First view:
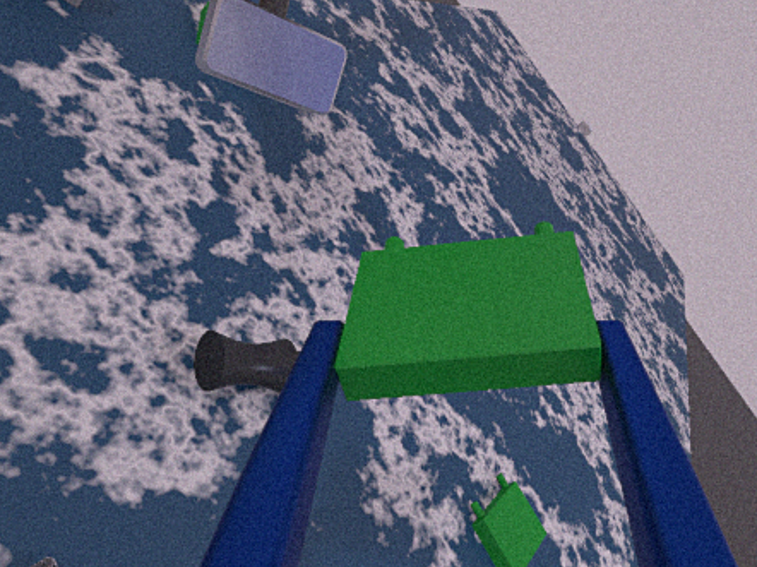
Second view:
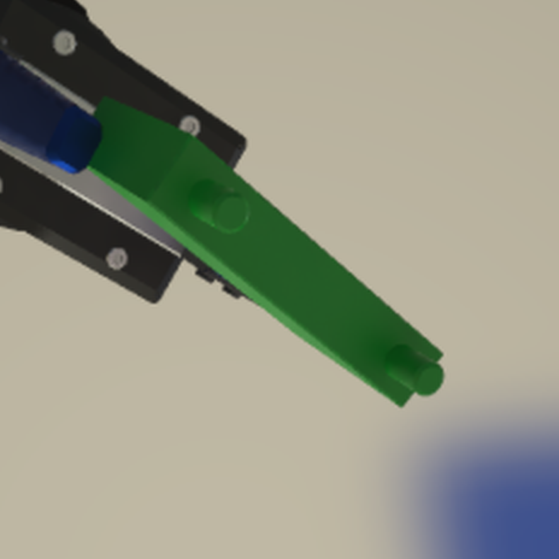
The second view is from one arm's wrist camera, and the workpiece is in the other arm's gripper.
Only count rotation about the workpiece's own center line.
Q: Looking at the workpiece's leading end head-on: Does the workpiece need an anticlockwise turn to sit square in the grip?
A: yes
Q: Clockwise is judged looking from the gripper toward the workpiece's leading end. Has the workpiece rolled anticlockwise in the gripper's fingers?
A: yes
